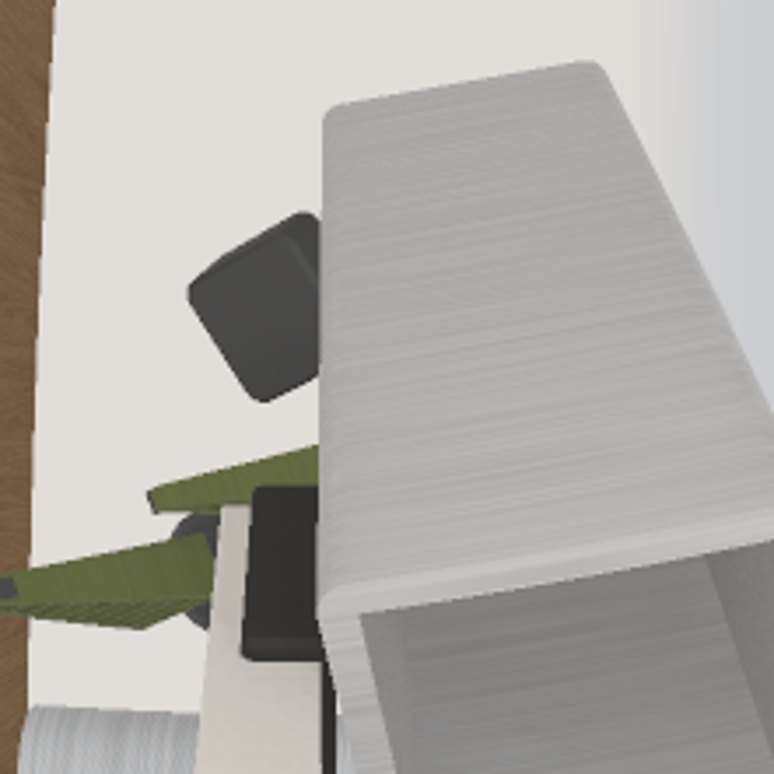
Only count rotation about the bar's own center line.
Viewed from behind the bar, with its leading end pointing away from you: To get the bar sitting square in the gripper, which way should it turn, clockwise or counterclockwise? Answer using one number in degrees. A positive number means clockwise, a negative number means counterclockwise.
11
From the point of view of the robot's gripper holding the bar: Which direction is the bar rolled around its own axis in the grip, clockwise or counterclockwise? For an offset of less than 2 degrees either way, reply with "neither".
Counterclockwise
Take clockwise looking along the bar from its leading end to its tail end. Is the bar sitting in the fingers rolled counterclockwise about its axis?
No
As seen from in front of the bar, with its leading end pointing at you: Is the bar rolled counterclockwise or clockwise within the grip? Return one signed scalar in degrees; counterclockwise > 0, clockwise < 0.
-11
